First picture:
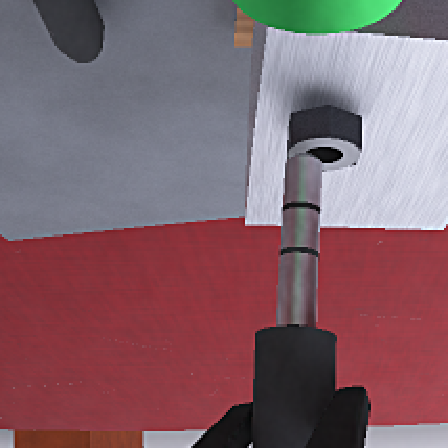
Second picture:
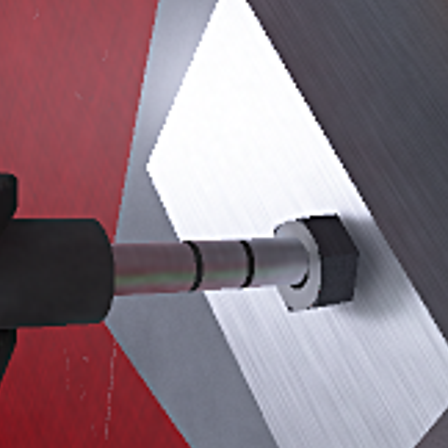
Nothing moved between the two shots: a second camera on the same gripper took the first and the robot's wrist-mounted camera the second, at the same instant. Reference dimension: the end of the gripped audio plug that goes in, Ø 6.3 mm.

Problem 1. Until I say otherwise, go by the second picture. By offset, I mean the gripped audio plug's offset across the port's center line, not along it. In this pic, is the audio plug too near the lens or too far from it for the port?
Too near
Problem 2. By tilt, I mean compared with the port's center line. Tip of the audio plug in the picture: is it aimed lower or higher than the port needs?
lower
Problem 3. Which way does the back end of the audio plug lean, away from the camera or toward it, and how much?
Toward the camera, 2 degrees.
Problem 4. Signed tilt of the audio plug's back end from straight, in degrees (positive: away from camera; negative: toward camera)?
-2°
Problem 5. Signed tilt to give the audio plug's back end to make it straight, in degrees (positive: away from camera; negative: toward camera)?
+2°
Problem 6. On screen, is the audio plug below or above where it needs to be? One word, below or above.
above
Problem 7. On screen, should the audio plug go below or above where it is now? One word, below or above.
below
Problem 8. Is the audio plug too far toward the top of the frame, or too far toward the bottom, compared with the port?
Too far toward the top
